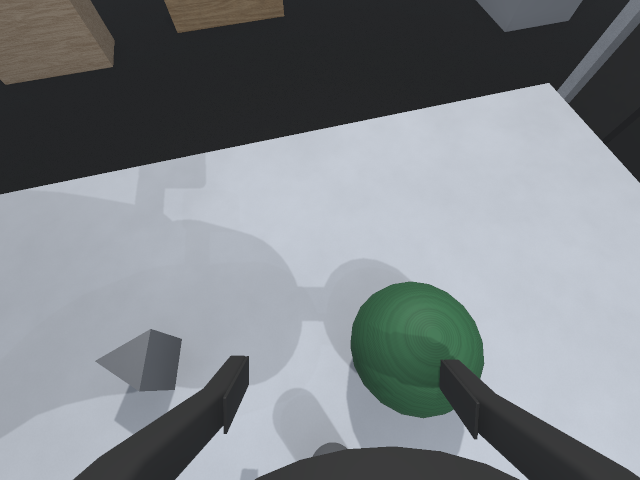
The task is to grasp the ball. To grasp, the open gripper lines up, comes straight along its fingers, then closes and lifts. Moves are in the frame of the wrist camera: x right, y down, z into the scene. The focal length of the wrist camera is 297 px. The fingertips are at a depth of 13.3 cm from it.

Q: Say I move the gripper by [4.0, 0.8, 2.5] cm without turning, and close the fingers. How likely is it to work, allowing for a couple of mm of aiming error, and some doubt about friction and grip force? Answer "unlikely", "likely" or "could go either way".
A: likely

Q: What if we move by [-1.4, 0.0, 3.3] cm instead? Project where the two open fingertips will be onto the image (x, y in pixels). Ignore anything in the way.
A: [238, 344] and [391, 347]

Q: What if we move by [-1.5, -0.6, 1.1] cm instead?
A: [224, 348] and [399, 351]

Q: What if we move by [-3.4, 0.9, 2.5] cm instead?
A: [196, 365] and [356, 368]
